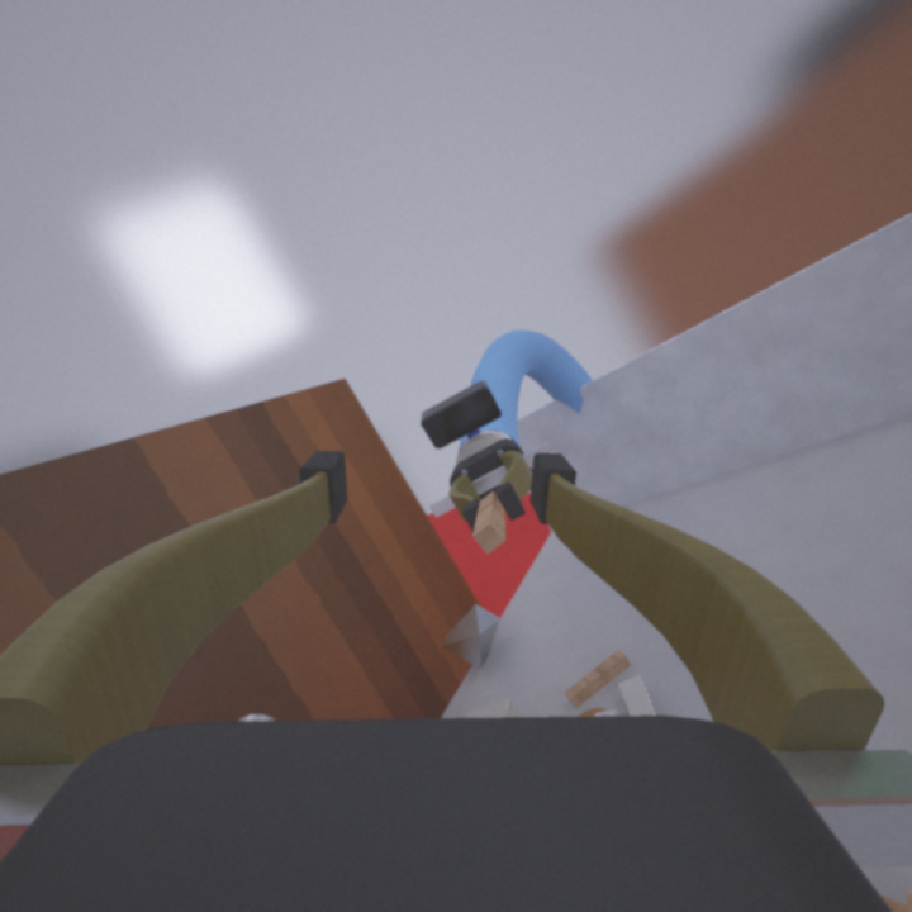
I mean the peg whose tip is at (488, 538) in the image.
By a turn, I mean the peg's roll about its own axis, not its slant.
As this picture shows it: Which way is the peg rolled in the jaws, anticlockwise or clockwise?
anticlockwise

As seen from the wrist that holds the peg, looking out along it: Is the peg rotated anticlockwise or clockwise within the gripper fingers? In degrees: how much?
11.0° clockwise
